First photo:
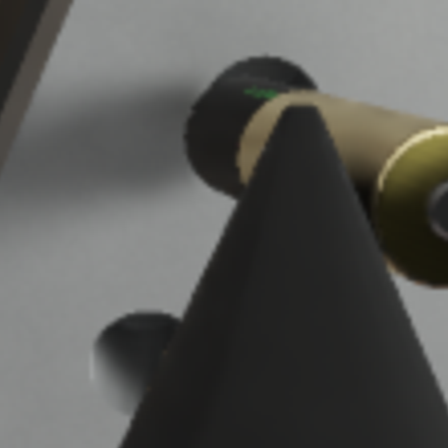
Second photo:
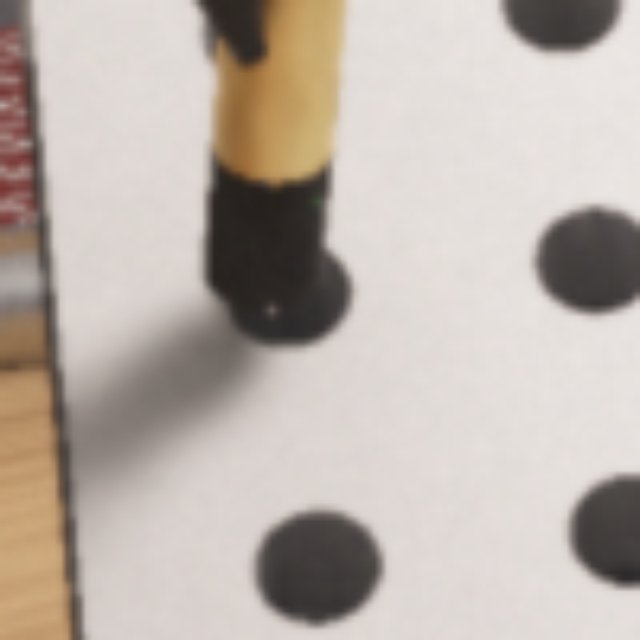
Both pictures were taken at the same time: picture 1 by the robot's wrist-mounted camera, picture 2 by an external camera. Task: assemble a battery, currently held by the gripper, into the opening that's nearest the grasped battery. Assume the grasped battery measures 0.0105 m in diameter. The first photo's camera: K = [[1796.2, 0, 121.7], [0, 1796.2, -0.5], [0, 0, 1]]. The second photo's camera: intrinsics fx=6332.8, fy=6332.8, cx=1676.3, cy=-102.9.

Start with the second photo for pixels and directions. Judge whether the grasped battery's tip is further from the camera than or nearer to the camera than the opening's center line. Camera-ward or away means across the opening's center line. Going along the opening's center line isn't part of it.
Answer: nearer
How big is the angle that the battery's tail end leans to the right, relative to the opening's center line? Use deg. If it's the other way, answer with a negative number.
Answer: 6
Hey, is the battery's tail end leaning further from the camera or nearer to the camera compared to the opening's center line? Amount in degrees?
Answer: 17° further
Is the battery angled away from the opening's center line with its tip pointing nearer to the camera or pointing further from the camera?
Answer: nearer
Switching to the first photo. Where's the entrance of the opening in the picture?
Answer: (262, 114)
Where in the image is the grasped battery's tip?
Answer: (241, 136)
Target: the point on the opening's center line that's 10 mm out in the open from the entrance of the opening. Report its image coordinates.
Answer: (273, 152)
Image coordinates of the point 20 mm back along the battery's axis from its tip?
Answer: (319, 163)
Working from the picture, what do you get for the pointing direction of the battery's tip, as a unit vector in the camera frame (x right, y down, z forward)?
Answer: [-0.23, -0.03, 0.97]
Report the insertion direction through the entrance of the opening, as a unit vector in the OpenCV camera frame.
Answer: [-0.01, -0.26, 0.97]
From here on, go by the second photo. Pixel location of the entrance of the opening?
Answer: (289, 293)
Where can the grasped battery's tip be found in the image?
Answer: (262, 274)
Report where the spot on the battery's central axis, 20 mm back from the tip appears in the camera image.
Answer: (275, 106)
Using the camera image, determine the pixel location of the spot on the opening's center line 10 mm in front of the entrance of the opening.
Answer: (285, 239)
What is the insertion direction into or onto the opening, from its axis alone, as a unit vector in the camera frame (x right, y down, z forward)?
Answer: [-0.15, 0.52, 0.84]
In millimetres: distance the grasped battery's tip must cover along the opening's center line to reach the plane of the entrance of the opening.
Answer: 5.8 mm
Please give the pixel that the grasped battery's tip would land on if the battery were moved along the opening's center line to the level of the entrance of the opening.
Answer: (264, 305)
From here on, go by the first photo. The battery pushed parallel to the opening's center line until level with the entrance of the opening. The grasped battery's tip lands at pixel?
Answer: (236, 114)
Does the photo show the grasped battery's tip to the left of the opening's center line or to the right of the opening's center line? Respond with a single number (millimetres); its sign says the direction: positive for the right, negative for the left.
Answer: -2.3
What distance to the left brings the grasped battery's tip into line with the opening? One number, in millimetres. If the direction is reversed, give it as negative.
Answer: -2.3
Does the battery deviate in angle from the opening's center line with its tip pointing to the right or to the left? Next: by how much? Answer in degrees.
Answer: 16° left
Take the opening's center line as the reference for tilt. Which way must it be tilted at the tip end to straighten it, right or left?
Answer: right
